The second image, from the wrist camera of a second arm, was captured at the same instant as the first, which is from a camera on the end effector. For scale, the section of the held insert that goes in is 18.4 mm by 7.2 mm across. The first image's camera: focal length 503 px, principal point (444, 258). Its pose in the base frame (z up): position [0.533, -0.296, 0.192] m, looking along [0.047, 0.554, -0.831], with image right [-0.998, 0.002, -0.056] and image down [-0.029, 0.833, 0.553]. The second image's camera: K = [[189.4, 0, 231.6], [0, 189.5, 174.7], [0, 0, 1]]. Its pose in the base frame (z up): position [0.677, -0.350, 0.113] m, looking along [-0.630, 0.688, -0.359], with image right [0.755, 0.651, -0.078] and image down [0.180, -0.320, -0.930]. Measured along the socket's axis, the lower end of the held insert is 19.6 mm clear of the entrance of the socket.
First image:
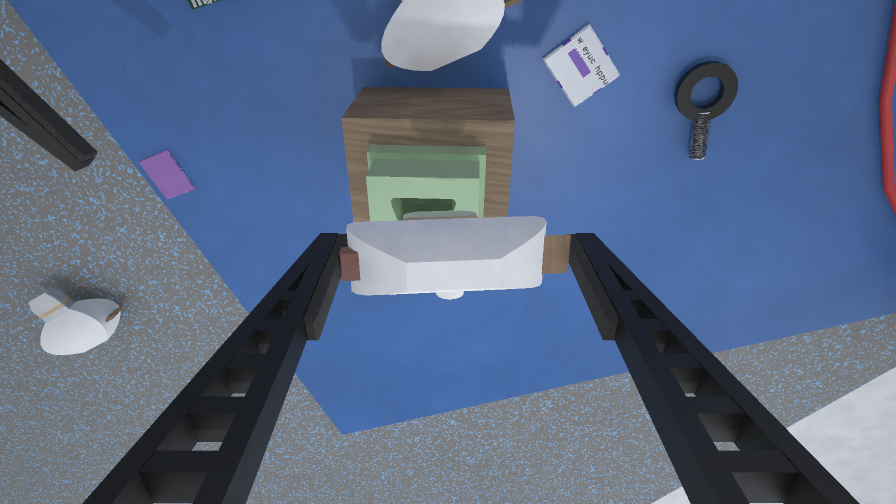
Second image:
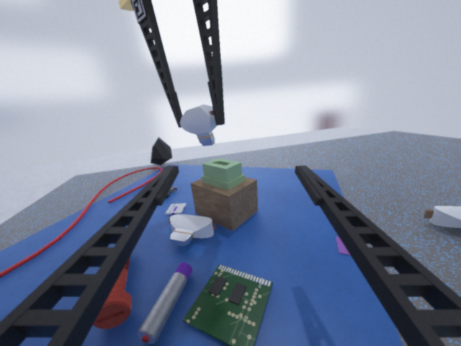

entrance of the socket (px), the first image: (423, 210)
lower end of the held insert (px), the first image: (438, 220)
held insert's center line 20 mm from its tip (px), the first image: (445, 247)
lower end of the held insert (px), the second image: (209, 144)
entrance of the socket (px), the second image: (221, 163)
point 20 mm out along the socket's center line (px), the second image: (219, 143)
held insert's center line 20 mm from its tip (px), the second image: (201, 124)
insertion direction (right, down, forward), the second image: [0.08, 0.93, 0.36]
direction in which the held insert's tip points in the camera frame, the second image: [0.32, 0.86, 0.39]
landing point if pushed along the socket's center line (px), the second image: (211, 164)
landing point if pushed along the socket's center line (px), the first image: (443, 188)

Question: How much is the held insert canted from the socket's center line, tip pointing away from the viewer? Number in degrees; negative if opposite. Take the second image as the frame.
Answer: 2

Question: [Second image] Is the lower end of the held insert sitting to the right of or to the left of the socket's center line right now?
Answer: left

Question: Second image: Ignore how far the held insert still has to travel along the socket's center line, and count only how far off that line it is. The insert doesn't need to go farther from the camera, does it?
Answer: Yes, it does.

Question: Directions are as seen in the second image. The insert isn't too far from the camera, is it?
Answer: No, it isn't.

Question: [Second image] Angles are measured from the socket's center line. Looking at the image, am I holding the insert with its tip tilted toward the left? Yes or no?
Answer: No

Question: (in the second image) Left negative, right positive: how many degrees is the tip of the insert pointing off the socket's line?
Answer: 14°

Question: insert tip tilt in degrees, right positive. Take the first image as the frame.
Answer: -7

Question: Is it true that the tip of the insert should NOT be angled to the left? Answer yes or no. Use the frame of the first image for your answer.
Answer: yes
